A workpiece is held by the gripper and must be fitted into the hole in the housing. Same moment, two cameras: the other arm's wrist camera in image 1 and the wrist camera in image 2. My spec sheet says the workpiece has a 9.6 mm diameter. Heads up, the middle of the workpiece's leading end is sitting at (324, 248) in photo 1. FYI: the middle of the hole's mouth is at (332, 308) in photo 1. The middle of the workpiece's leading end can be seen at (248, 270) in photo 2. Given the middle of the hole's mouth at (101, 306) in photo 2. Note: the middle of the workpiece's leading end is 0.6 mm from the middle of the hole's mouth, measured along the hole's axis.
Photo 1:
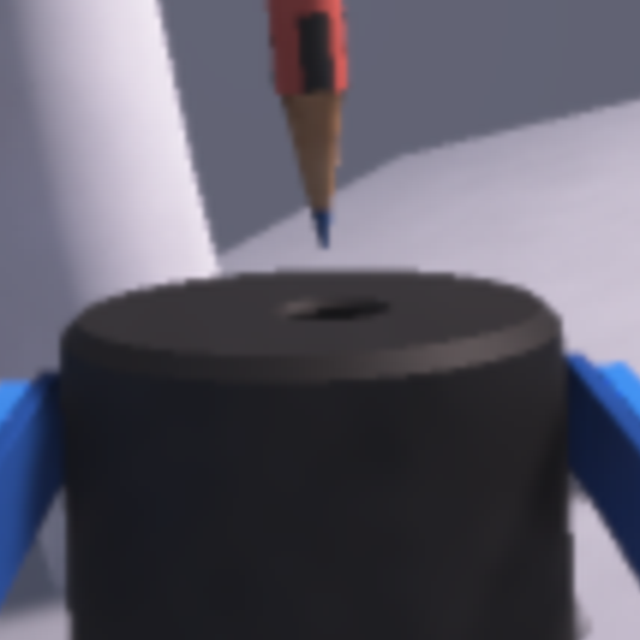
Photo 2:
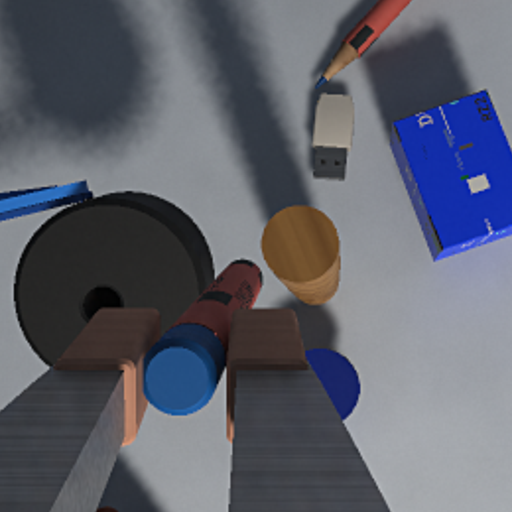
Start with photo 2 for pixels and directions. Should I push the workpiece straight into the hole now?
No. Tilt the workpiece's rear end 2 degrees right, pivoting on its leading end. Move the workpiece 38 mm left and 9 mm toward the bottom of the picture. Then slide it straight in.
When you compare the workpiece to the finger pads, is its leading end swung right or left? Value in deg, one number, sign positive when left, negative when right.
-4
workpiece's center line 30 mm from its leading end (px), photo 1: (305, 17)
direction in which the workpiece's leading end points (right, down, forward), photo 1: [0.08, 1.00, -0.01]
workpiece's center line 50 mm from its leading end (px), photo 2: (231, 296)
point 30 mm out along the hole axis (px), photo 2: (76, 329)
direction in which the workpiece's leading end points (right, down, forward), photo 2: [0.07, -0.03, 1.00]
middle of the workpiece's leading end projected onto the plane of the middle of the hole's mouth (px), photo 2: (248, 270)
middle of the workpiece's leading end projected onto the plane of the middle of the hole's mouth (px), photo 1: (324, 252)
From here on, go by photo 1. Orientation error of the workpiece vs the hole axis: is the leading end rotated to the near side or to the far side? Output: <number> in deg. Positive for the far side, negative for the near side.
+2
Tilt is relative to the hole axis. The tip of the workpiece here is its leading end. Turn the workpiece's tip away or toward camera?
toward
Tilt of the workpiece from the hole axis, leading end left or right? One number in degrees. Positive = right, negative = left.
+2
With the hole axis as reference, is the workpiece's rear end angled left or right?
left
